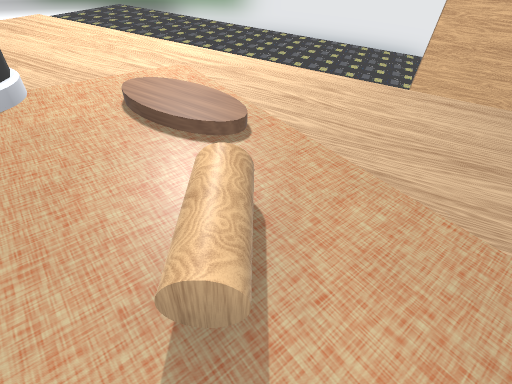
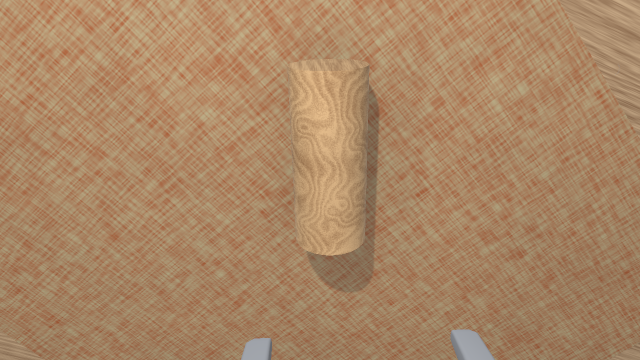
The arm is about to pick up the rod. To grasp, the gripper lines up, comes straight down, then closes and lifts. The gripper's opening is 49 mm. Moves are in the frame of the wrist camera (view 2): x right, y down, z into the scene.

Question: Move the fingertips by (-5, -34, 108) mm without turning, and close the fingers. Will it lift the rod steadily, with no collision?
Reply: Yes.

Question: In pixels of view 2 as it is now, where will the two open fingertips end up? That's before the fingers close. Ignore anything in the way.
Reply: (285, 200) and (377, 196)
